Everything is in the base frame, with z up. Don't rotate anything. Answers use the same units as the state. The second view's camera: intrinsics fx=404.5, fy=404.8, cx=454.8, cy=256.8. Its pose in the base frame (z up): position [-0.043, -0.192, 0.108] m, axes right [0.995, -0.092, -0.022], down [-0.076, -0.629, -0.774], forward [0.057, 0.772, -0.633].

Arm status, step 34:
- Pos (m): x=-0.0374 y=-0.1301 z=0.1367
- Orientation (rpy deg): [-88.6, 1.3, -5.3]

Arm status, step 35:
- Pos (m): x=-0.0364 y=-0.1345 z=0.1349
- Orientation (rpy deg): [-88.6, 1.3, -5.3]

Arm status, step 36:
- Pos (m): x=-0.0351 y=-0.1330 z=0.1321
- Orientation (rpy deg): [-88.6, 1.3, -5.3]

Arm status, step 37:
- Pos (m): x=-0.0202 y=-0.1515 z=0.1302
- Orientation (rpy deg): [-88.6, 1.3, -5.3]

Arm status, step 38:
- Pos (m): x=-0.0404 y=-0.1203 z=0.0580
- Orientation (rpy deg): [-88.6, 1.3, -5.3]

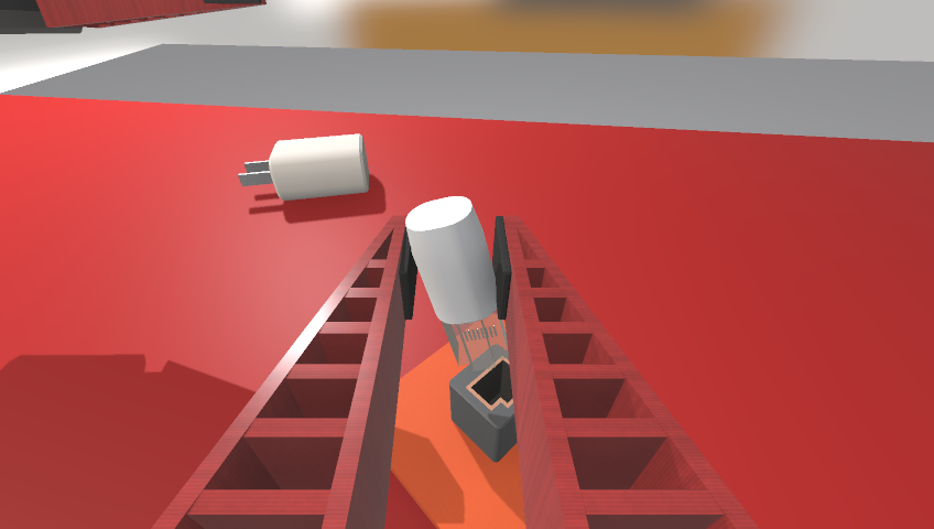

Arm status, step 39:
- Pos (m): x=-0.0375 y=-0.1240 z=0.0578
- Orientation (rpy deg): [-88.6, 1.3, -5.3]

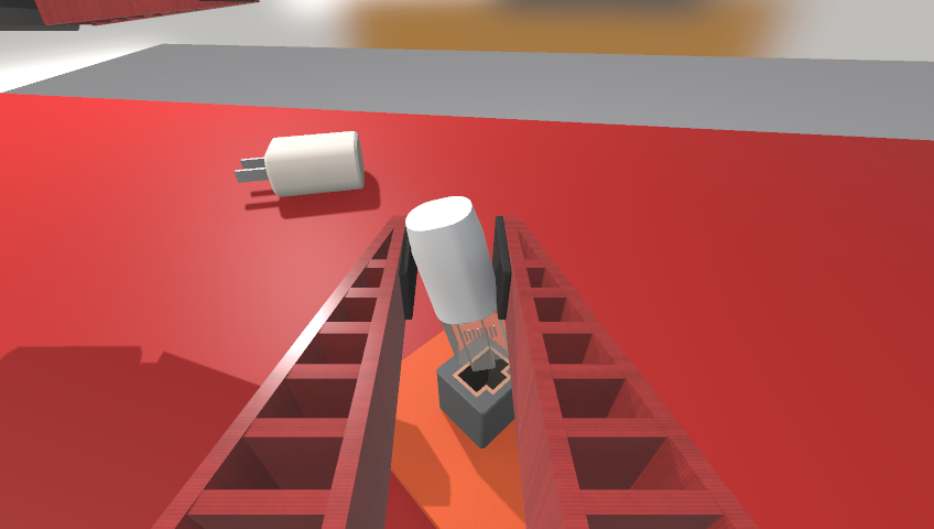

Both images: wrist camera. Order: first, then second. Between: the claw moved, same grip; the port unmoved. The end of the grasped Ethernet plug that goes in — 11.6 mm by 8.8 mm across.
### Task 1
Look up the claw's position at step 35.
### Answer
x=-0.0364 y=-0.1345 z=0.1349

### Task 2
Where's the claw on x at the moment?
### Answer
-0.0375 m
